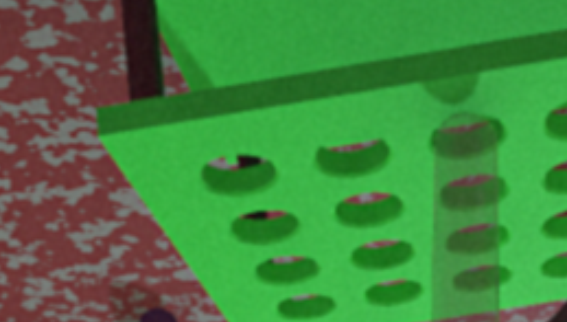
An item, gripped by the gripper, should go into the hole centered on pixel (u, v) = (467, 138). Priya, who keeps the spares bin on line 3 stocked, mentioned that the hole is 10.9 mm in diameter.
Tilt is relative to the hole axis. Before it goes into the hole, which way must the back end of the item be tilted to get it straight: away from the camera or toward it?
The back end must be tilted 4.4° away from the camera.
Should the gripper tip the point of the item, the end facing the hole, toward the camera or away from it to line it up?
Toward the camera
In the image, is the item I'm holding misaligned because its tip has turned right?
Yes
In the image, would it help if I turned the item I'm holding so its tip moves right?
No
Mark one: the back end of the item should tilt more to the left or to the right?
right
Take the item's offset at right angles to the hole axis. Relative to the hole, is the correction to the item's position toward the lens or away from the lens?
Away from the lens
